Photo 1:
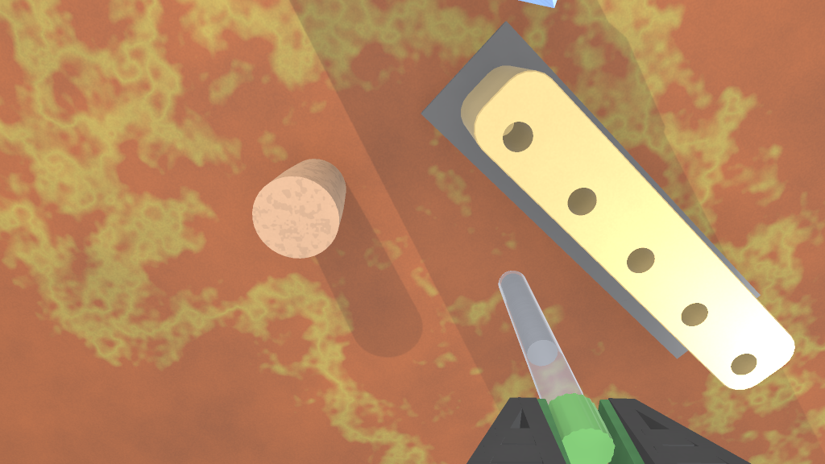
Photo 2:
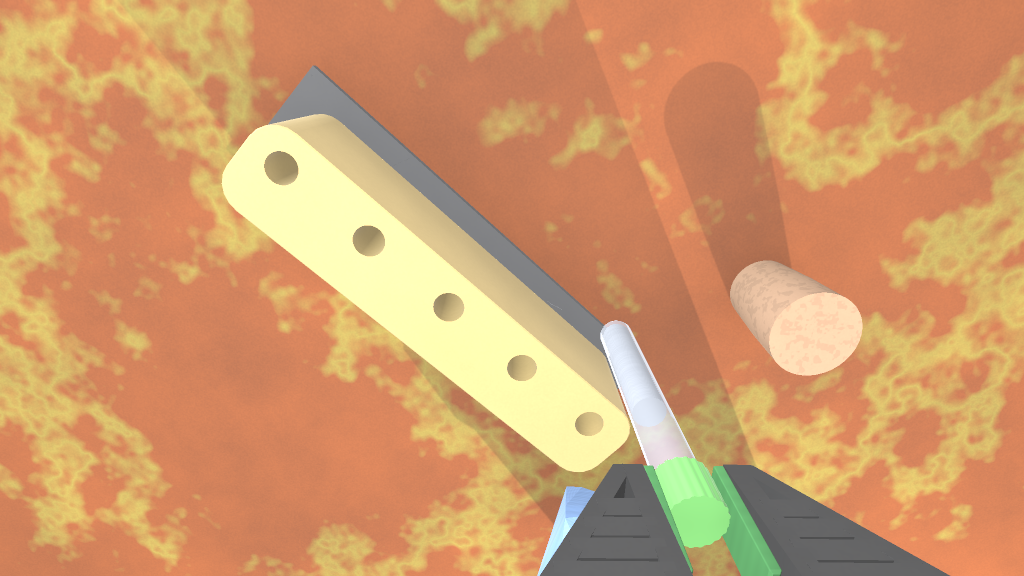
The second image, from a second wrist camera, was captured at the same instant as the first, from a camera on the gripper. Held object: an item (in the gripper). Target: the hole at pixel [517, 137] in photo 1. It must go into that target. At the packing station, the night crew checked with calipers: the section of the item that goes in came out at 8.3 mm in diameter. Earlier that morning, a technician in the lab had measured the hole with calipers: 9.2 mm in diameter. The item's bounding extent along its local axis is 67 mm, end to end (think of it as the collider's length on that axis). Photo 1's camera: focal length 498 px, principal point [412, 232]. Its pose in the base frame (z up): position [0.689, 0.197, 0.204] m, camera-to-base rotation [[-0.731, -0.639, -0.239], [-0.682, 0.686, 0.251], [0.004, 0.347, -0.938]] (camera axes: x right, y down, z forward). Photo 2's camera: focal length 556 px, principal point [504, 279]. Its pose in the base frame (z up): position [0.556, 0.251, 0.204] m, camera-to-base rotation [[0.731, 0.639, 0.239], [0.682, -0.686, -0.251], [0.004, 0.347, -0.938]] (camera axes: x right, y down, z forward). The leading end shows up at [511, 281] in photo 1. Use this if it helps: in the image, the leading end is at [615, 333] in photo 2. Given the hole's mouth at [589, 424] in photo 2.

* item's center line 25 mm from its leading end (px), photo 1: [530, 325]
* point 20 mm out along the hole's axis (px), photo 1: [533, 149]
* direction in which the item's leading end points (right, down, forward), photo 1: [0.00, -0.35, 0.94]
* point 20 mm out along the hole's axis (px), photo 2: [599, 465]
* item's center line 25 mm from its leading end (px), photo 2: [636, 382]
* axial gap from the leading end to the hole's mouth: 16.7 mm
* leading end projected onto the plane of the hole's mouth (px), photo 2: [604, 308]
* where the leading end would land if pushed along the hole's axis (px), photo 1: [502, 259]
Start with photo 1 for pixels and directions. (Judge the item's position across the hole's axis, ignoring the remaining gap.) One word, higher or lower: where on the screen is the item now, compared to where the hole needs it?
lower
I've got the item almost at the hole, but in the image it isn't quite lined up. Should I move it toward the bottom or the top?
top
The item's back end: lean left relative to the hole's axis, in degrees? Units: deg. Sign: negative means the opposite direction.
0
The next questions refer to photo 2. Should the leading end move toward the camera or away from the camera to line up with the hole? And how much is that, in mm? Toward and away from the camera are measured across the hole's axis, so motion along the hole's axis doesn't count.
37.3 mm away
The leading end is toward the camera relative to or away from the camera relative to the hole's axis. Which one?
toward
